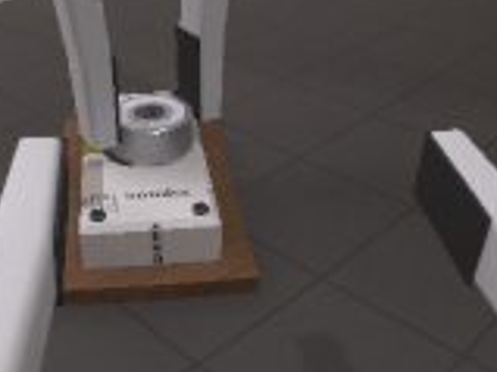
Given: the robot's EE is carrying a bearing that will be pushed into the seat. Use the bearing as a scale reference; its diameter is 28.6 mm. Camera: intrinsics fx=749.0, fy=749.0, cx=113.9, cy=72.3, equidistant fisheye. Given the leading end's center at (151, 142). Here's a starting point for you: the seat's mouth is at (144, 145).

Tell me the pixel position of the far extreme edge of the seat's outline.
(143, 125)
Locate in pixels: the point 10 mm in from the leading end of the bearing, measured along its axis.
(150, 116)
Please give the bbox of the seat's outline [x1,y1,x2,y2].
[102, 125, 187, 167]
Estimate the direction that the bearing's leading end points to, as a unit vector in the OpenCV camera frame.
[0.06, 0.92, 0.40]
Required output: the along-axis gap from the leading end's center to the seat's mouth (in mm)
1.9
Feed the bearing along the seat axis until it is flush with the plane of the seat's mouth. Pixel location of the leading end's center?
(151, 147)
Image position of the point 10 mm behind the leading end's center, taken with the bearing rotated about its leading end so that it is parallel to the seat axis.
(150, 116)
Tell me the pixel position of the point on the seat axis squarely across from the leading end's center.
(144, 140)
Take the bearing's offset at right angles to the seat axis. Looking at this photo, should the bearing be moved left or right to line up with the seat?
It should be moved left.
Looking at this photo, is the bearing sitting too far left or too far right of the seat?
It's sitting too far right.
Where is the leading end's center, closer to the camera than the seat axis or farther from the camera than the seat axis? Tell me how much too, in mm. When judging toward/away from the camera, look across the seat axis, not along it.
Hard to tell from this view: somewhere between 7.0 mm closer and 2.0 mm farther. A closer look or another angle would help.
